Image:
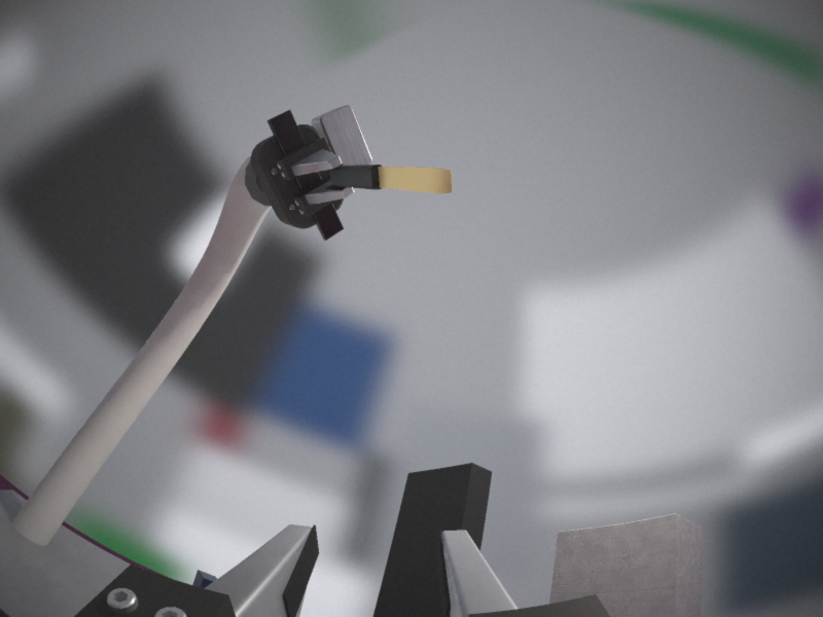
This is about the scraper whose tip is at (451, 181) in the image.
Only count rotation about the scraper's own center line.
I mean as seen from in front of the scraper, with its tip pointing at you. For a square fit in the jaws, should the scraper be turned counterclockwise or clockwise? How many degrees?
counterclockwise, 18 degrees
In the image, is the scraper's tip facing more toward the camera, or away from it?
toward
